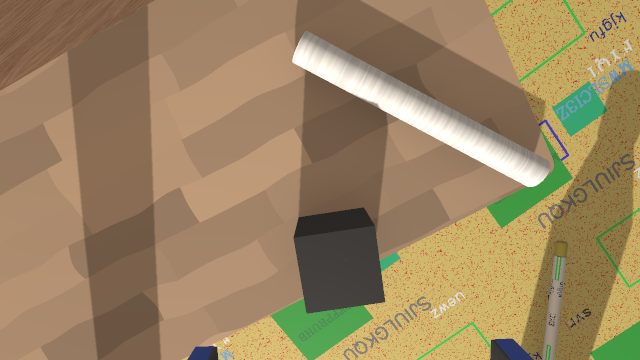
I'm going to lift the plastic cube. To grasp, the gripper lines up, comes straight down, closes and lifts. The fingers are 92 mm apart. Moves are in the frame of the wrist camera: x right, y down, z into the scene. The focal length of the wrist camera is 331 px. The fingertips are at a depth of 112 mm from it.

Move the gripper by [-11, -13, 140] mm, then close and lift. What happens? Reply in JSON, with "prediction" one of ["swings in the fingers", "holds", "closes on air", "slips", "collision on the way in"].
{"prediction": "holds"}

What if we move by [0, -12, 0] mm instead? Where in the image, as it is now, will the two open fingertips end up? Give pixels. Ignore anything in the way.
[218, 324] and [490, 317]

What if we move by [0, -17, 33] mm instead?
[241, 281] and [451, 275]

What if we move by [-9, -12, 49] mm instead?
[230, 280] and [419, 275]
